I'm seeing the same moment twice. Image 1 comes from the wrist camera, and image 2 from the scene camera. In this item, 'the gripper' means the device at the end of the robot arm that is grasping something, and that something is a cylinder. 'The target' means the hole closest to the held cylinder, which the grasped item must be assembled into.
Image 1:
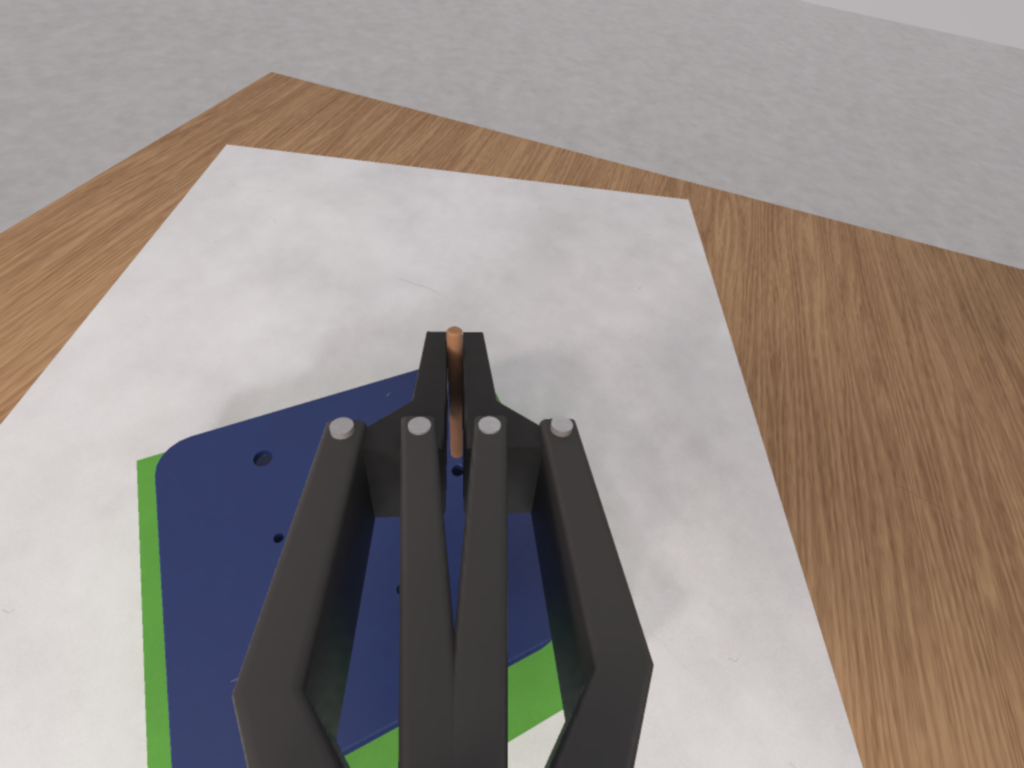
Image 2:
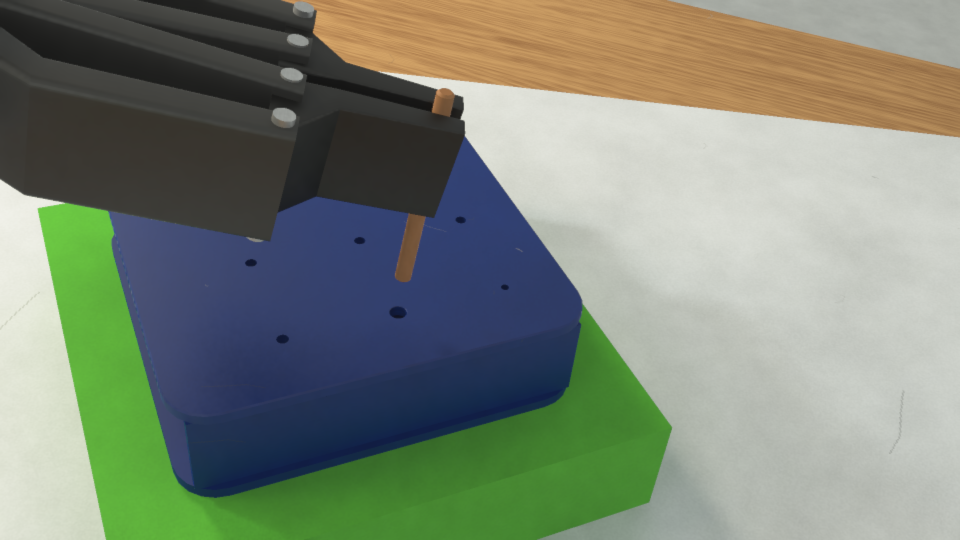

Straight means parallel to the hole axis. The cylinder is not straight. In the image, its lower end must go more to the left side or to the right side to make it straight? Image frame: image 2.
right

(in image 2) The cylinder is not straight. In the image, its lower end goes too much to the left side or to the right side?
left

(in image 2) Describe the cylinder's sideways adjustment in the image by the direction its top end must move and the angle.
Left, 8°

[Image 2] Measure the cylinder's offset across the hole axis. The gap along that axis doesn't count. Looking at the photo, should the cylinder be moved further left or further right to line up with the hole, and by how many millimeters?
Further left, 0.6 mm

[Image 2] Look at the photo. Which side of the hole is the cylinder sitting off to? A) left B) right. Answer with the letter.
B

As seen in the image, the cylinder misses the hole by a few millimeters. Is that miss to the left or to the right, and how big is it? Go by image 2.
To the right, 0.6 mm
